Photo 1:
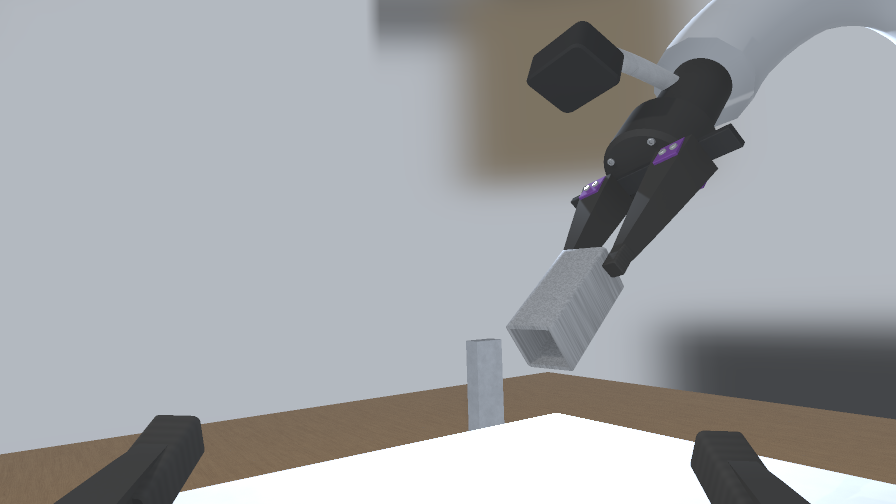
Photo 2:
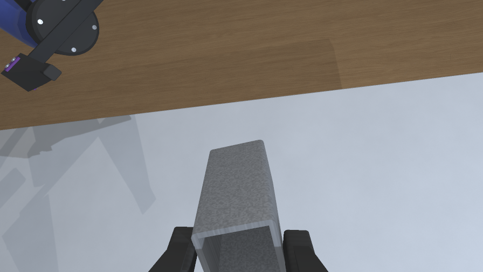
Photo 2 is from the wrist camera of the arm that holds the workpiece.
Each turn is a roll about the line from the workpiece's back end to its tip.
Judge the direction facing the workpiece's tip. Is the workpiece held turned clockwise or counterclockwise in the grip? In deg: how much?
clockwise, 15 degrees
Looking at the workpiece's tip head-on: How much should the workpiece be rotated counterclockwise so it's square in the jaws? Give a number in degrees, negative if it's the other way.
+15
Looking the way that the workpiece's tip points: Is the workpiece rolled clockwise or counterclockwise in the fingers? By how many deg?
counterclockwise, 15 degrees
